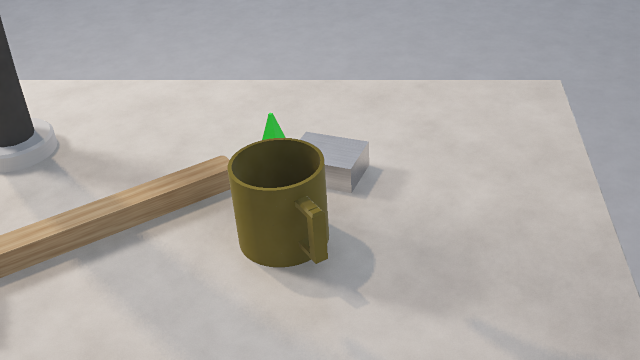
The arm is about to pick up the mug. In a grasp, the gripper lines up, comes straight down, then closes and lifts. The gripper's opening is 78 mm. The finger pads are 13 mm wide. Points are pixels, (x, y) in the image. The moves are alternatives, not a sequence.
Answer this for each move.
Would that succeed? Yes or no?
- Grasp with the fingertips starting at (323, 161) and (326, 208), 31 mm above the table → No
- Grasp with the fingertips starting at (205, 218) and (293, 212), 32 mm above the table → Yes
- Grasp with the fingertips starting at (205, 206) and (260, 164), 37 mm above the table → No
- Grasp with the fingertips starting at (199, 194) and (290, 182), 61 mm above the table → Yes
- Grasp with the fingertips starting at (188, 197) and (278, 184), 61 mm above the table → Yes
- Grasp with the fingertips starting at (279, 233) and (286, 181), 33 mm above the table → No
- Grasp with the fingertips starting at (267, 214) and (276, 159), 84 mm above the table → No
